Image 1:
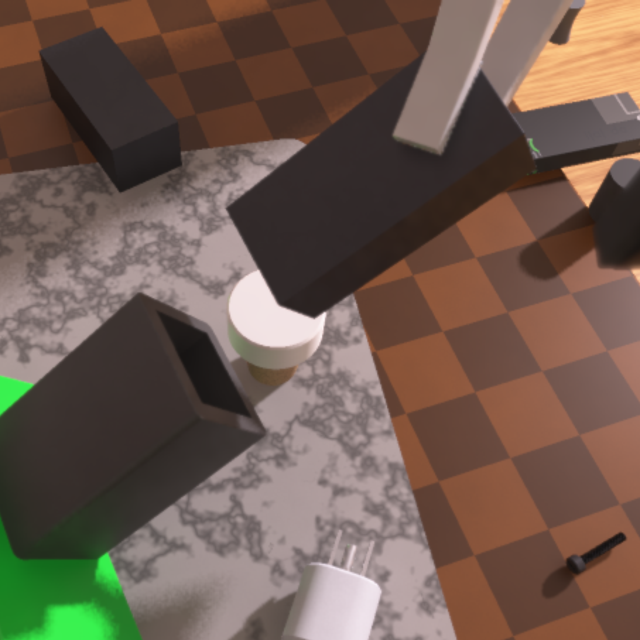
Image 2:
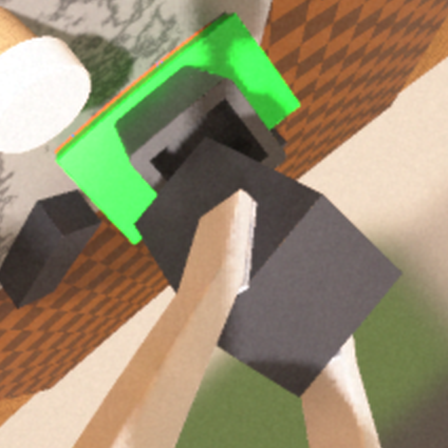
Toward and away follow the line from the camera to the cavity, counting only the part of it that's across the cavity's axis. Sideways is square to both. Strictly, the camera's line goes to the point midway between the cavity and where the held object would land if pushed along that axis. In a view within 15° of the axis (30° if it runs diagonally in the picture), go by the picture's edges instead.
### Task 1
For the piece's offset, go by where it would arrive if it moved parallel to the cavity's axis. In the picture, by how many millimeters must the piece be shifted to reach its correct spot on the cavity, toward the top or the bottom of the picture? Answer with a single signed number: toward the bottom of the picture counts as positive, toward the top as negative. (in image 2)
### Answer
-7 mm
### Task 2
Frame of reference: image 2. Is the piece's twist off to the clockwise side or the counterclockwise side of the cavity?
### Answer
counterclockwise
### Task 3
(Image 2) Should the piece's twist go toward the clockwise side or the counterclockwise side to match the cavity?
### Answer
clockwise
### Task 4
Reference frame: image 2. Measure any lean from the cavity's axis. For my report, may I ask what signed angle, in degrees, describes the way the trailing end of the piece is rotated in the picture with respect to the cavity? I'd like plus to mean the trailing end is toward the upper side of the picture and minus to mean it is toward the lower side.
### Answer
+2°
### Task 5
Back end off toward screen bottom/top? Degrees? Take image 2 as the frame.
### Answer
Toward screen top, 2°
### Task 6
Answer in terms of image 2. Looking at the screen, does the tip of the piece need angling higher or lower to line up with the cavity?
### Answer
Higher
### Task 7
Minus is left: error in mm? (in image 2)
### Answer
-12 mm
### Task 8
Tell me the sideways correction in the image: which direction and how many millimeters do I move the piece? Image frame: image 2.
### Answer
Right, 12 mm
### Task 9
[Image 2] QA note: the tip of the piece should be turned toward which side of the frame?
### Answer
Right
